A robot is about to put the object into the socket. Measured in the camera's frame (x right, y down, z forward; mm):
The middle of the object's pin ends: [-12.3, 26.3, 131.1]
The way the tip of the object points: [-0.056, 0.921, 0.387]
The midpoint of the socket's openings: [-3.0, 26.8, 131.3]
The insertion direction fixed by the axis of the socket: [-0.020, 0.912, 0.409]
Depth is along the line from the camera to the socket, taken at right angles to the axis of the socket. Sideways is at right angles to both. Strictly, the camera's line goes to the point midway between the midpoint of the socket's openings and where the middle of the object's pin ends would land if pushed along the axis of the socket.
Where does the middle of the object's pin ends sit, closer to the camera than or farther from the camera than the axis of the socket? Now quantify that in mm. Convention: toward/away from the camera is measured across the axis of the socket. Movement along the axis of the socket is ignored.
Farther, 0.6 mm
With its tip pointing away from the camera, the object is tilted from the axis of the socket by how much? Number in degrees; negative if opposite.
-1
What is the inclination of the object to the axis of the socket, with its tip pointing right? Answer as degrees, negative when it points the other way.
-2
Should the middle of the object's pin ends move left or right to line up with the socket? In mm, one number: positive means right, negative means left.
9.3
